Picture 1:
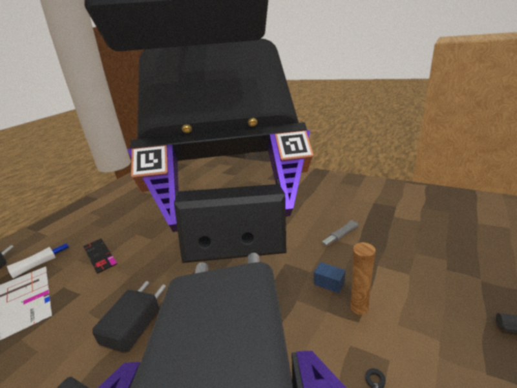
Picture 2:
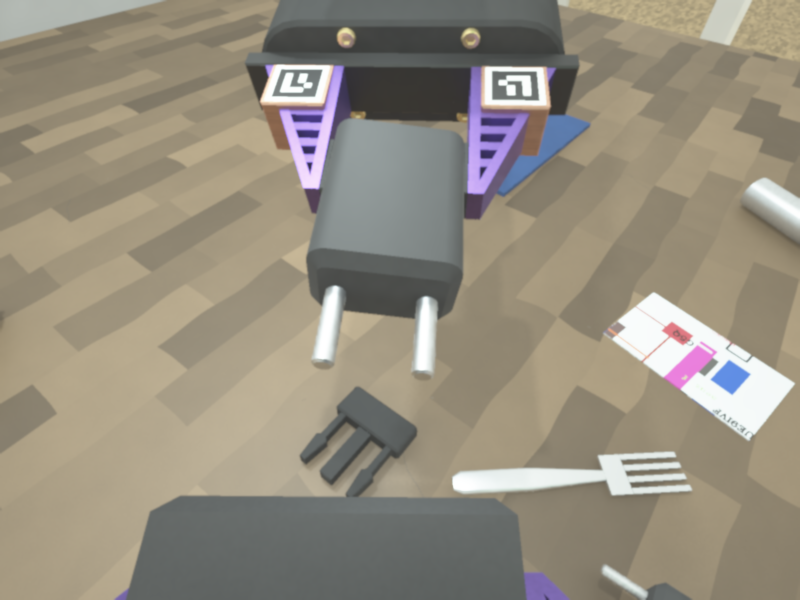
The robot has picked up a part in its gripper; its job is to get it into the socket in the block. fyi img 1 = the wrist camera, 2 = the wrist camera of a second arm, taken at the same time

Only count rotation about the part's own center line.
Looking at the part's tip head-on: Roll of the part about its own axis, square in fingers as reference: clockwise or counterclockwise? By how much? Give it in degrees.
clockwise, 8 degrees
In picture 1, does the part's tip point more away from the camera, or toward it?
away
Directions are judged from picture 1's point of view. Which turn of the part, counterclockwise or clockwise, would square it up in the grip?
clockwise
